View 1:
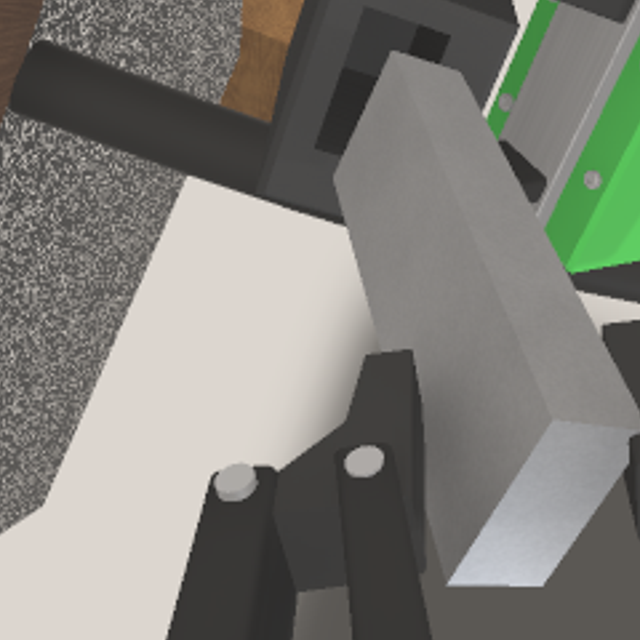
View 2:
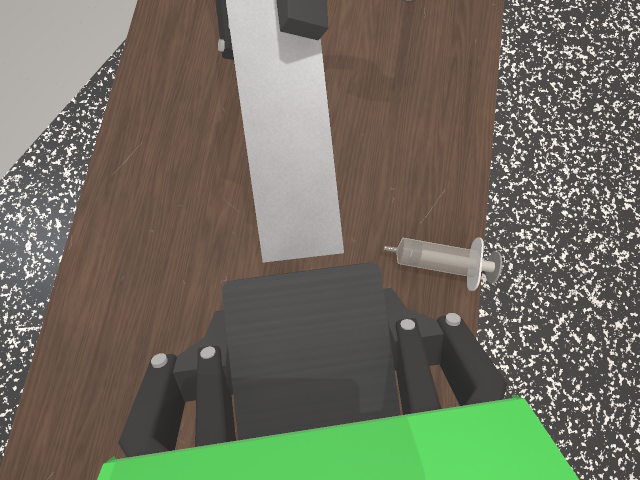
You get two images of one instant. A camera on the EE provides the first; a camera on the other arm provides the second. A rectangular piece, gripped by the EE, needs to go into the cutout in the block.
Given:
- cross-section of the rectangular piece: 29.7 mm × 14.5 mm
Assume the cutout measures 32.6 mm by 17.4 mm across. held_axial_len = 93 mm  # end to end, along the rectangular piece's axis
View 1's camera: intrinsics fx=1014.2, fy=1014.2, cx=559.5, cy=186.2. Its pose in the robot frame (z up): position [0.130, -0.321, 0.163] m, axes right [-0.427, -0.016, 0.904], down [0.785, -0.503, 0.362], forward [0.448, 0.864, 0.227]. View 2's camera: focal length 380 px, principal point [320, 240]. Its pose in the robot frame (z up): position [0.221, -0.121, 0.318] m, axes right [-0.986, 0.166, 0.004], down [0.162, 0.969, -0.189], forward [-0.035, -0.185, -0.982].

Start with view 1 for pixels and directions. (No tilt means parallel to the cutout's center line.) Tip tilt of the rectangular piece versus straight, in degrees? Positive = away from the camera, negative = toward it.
-4°
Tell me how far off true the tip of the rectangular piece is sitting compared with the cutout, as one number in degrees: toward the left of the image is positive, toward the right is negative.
12°
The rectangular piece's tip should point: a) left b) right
b
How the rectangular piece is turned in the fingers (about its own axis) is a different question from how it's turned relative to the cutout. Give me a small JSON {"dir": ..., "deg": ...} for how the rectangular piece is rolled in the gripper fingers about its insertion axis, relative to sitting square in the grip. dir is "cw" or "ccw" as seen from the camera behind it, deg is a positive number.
{"dir": "cw", "deg": 32}
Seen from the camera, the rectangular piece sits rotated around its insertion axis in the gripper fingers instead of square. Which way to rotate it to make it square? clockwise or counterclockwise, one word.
counterclockwise
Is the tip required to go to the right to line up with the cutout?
No
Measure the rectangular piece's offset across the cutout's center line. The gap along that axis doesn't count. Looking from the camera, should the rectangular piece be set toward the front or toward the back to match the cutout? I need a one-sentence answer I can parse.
It should be set toward the front.
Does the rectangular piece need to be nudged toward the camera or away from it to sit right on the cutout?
Toward it
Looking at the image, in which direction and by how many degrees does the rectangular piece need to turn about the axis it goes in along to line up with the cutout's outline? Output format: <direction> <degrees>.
counterclockwise 4
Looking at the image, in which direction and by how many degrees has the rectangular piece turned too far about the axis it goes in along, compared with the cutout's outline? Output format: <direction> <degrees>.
clockwise 4
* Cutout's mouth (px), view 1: [381, 93]
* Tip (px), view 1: [395, 125]
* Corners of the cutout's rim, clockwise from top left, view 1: [364, 5], [451, 35], [396, 172], [313, 148]
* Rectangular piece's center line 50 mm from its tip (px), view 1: [460, 288]
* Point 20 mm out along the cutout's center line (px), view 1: [379, 141]
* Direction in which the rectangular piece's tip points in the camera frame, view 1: [-0.33, -0.56, 0.76]
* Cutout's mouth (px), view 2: [312, 269]
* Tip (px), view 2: [304, 254]
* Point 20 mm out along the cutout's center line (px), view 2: [306, 219]
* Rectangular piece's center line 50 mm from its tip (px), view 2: [287, 119]
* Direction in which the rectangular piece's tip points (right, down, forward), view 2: [0.12, 0.98, 0.14]
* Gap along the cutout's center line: 6.4 mm
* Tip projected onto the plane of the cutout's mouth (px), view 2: [306, 270]
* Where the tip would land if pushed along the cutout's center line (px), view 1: [395, 110]
